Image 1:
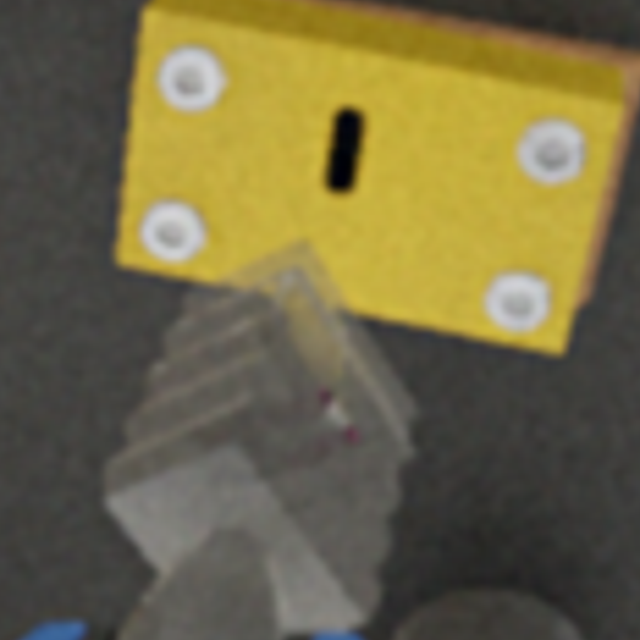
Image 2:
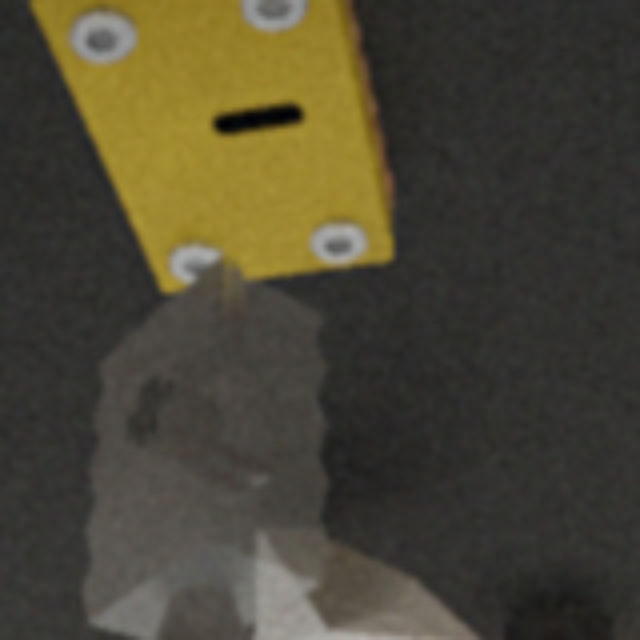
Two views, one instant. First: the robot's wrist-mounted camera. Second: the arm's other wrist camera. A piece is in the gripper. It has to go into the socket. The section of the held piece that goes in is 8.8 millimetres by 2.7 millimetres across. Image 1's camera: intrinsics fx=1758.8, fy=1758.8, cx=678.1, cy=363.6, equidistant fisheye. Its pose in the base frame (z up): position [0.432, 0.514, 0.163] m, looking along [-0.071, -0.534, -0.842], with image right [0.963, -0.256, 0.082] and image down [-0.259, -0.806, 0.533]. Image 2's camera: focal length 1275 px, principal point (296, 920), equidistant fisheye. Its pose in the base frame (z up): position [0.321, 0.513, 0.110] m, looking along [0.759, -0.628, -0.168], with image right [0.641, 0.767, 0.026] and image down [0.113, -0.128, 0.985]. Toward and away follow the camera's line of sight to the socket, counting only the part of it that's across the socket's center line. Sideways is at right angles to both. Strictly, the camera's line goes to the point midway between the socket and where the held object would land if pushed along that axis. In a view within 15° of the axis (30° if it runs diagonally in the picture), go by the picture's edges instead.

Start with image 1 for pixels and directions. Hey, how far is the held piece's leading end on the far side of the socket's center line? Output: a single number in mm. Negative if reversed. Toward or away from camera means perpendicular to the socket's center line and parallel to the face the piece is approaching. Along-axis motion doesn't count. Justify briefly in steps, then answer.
Image 1: leading end at (317, 306), socket at (344, 151)
Image 2: leading end at (209, 276), socket at (258, 119)
Let g be the gap along the axis, d the offset away from image 1's camera, and s the offset to the right in image 1
s ≈ 2.3 mm
In image 1 it looks 13.3 mm out along the axis: 0.44 g + 0.9 d - 0.01 s = 13.3
In image 2 it looks 15.4 mm out along the axis: 0.65 g + 0.05 d + 0.76 s = 15.4
Solving: g = 20.6 mm, d = 4.7 mm
Final answer: 4.7
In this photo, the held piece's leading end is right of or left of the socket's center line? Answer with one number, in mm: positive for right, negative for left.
2.3
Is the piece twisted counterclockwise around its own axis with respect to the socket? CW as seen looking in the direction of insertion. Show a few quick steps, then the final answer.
Across its leading end, its midline runs from (297, 275) to (337, 336)
Matched to the socket, that would run from (322, 272) to (312, 338)
So it's rolled about 39° counterclockwise
Final answer: yes
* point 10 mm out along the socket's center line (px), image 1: (327, 197)
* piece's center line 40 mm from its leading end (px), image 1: (224, 598)
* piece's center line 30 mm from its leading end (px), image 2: (202, 539)
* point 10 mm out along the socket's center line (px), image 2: (257, 182)
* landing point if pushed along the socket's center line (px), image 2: (214, 137)
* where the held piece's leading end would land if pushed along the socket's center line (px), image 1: (352, 200)
